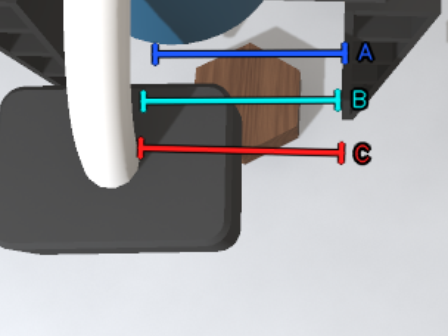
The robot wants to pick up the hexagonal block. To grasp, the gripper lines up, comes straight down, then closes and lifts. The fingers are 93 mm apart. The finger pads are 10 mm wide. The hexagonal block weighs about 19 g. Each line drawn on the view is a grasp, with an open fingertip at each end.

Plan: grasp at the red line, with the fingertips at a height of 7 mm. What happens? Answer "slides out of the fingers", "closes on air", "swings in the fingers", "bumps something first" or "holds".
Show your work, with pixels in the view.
Open fingertips: (140, 147) and (341, 152)
Way in: clear.
The fingers overlap it by 8 mm from their tips.
They meet a corner or a slope.
That's too steep for friction to hold.
Answer: slides out of the fingers
